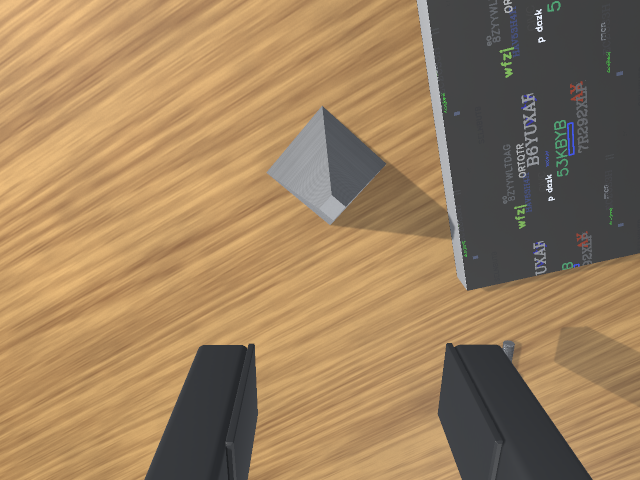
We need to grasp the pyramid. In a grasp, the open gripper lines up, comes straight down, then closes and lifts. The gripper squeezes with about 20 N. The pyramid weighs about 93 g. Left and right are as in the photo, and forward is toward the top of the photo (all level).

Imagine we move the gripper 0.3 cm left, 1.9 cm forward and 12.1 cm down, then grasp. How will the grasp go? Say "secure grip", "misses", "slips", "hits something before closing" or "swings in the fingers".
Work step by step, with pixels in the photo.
Open fingertips: (276, 191) and (372, 191)
Their height above the table: 6.6 cm
Way in: clear.
The fingers overlap it by 2.4 cm from their tips.
Width at the pads: 2.8 cm
Once gripped, the pads press on it about 20° from head-on.
Weight: about 93 g
Center of mass: (327, 177), 0.1 cm horizontally from the middle of where it's gripped
The pads can hold that.
Answer: secure grip

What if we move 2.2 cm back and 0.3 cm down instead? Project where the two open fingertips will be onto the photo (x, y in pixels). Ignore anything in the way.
(261, 438) and (430, 437)

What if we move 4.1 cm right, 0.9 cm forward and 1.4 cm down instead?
(408, 319) and (576, 319)

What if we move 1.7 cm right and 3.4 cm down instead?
(319, 313) and (464, 313)

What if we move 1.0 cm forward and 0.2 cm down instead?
(255, 342) and (443, 341)

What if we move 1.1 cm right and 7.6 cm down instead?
(304, 263) and (419, 263)

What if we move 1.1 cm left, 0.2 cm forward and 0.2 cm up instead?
(210, 379) and (399, 379)

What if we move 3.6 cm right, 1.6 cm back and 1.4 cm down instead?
(385, 392) and (543, 392)

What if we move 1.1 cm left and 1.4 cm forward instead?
(210, 333) and (403, 333)
